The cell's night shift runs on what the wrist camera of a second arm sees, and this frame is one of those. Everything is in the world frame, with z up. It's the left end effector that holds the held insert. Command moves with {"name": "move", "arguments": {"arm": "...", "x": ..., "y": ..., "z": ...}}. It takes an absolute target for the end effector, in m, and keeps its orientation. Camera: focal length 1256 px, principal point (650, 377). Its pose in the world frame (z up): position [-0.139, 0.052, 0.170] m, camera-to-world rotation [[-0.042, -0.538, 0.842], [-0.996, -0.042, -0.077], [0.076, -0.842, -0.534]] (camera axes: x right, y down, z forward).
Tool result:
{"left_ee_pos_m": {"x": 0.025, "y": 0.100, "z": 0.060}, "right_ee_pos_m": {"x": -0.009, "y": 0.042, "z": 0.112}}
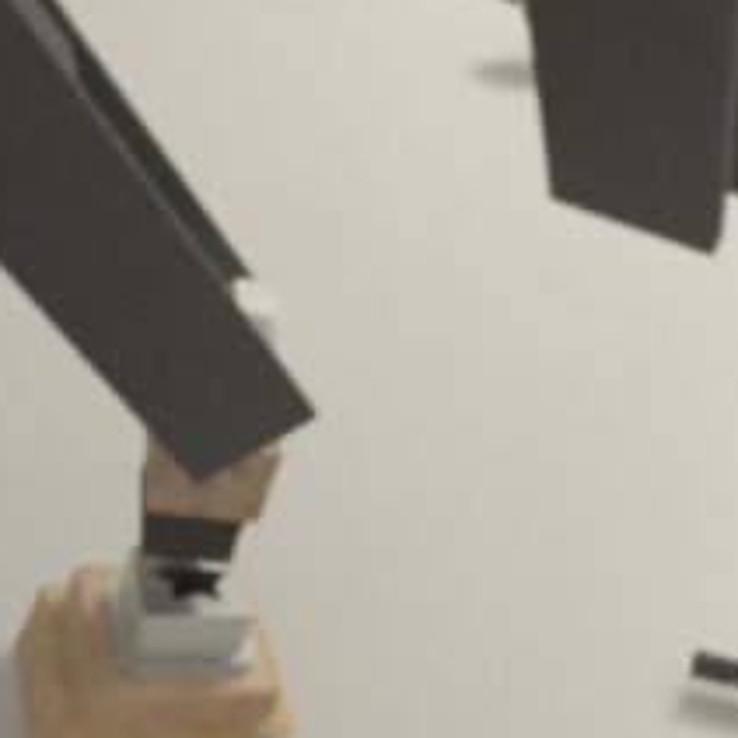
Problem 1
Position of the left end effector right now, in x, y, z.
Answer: {"x": 0.025, "y": 0.100, "z": 0.060}
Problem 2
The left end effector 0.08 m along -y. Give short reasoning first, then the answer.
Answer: Now at {"x": 0.025, "y": 0.100, "z": 0.060}
Move by {"x": 0.000, "y": -0.080, "z": 0.000}
x: 0.025 + 0.000 = 0.025
y: 0.100 - 0.080 = 0.020
z: 0.060 + 0.000 = 0.060
So: {"name": "move", "arguments": {"arm": "left", "x": 0.025, "y": 0.020, "z": 0.060}}
